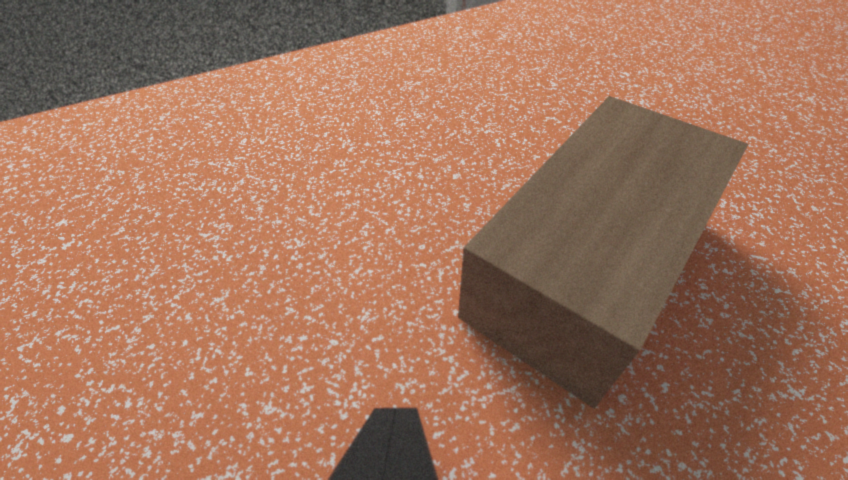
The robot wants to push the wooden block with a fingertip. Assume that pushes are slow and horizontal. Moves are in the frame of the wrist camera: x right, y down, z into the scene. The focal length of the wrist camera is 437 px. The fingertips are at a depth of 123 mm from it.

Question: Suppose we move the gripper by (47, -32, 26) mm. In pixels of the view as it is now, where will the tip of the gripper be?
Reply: (540, 293)

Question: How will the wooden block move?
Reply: It slides along with almost no turn.
